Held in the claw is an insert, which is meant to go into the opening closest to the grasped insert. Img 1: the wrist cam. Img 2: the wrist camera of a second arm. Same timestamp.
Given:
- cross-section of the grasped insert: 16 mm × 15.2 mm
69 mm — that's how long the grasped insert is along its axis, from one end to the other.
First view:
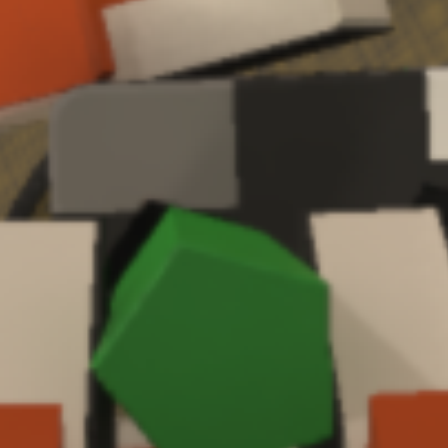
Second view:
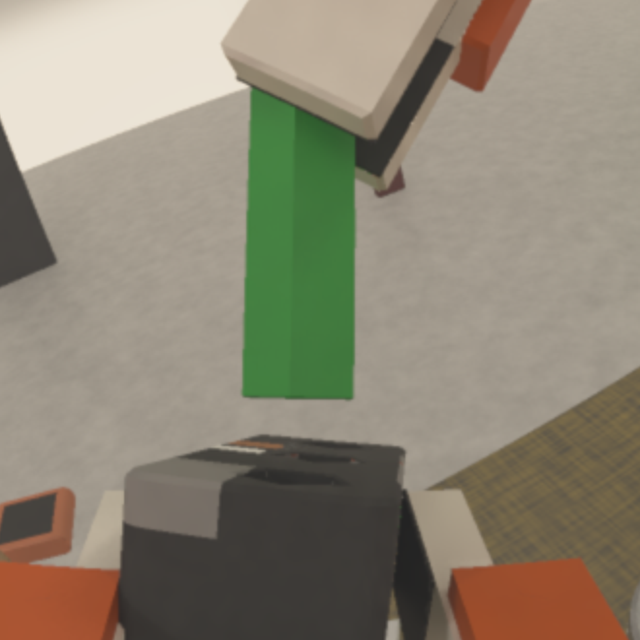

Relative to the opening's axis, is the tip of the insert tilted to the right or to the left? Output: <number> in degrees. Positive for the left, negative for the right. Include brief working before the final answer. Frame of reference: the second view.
Tip at (300, 399)
30 mm back along its center line: (303, 195)
If it were straight, that would be at (315, 195)
The difference has a component of 12.3 px to the left
At about 6.73 px/mm, that's 12.3 / 6.73 = 1.8 mm
Its tail end leans asin(1.8 / 30) = 3° that way, so its tip points to the right
Answer: -3
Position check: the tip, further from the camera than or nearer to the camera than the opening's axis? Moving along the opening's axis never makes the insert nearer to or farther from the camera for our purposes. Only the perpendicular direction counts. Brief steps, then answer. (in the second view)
Tip at (300, 399), opening at (292, 476)
Gap along the axis ≈ 11.0 mm
Pushed straight in, it lands at (293, 474)
Its miss has a component of 2.2 px further from the camera
Scale that way ≈ 0.89 px/mm
Offset = 2.2 / 0.89 = 2.5 mm
Answer: further
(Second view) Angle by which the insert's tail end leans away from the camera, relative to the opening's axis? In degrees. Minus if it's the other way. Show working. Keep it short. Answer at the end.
Tip at (300, 399)
30 mm back along its center line: (303, 195)
If it were straight, that would be at (315, 195)
The difference has a component of 0.9 px further from the camera
At about 1.72 px/mm, that's 0.9 / 1.72 = 0.5 mm
Its tail end leans asin(0.5 / 30) = 1° that way, so its tip points nearer to the camera
Answer: 1
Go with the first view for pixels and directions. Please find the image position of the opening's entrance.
(175, 270)
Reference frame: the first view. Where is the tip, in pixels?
(199, 281)
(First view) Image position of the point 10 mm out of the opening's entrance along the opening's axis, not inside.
(175, 283)
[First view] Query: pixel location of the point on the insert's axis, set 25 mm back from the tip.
(205, 302)
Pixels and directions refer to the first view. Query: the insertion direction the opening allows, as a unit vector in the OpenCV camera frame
[-0.02, 0.14, 0.99]
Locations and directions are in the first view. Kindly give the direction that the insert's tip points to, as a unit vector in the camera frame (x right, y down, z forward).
[-0.02, 0.21, 0.98]
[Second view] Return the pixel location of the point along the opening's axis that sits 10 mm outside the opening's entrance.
(298, 406)
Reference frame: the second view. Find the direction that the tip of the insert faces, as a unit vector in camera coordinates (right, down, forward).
[-0.02, 0.99, -0.12]
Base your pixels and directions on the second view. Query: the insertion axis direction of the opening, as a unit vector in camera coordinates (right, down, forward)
[-0.08, 0.99, -0.10]
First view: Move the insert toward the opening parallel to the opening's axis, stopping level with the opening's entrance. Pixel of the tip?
(197, 267)
